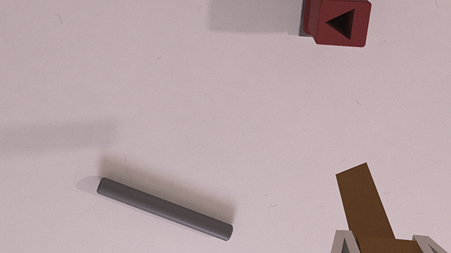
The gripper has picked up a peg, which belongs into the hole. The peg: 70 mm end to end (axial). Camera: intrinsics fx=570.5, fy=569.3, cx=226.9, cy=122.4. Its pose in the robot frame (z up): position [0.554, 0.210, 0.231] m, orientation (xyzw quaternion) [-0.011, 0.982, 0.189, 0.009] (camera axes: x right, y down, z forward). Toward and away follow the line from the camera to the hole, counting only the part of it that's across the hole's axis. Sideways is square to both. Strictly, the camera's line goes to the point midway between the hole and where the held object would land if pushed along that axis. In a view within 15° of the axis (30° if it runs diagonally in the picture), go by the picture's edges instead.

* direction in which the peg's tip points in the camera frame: [0.07, -0.35, 0.93]
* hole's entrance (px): (343, 23)
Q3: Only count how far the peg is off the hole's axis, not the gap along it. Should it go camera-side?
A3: Yes.
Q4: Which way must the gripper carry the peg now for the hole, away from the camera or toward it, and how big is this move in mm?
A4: Toward the camera, 38.5 mm.
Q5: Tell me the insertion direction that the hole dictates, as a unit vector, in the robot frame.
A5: [0.00, 0.00, -1.00]
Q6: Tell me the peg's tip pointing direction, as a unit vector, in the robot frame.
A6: [-0.05, 0.02, -1.00]
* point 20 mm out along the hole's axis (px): (353, 36)
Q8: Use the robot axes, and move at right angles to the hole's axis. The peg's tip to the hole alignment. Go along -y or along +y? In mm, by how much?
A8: -y, 43.8 mm
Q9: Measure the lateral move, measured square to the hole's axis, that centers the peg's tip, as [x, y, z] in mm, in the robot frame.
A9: [2.2, -43.8, 0.0]
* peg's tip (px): (354, 175)
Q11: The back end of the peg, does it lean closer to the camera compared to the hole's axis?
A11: yes
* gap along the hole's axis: 32.9 mm
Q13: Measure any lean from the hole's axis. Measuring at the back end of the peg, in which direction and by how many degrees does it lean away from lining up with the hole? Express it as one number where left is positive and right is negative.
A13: +1.9°
